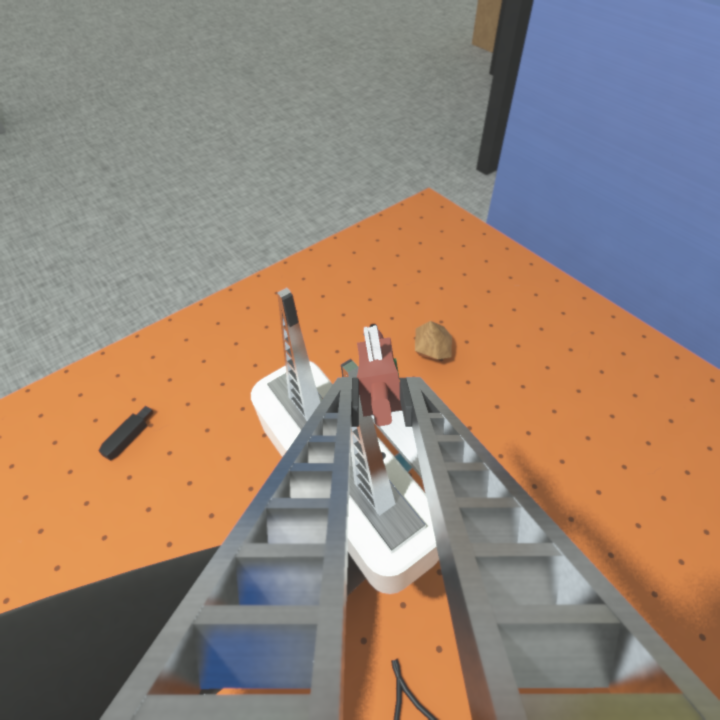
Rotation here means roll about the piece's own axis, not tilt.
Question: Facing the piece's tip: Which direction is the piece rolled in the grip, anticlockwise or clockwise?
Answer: clockwise

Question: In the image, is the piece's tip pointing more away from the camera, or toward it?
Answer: away

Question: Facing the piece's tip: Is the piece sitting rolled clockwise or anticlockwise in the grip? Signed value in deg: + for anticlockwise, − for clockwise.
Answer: -10
